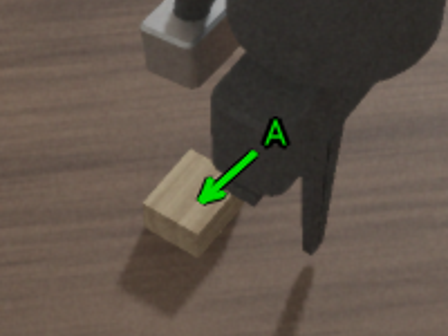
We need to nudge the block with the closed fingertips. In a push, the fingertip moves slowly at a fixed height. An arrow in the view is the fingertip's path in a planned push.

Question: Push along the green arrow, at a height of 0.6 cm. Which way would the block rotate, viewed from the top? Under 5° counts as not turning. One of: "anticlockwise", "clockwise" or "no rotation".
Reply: no rotation
